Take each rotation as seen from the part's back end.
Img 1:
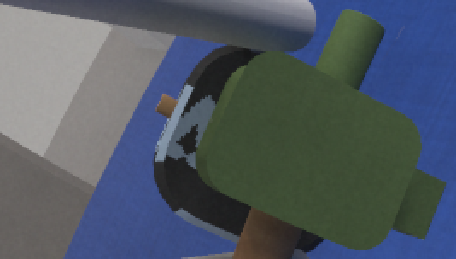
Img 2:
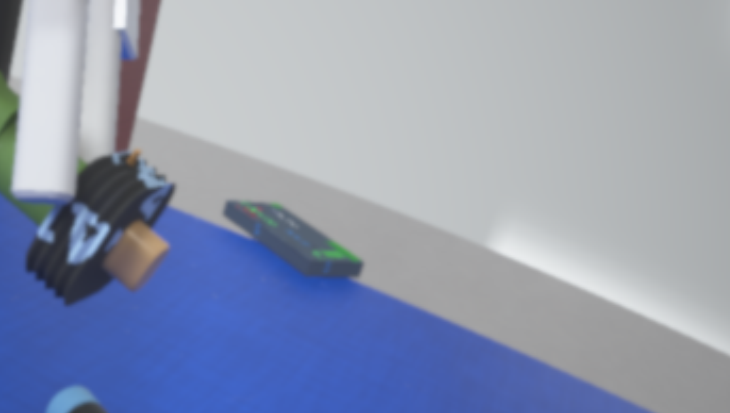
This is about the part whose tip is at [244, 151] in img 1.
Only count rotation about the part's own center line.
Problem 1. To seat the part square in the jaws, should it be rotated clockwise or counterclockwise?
counterclockwise
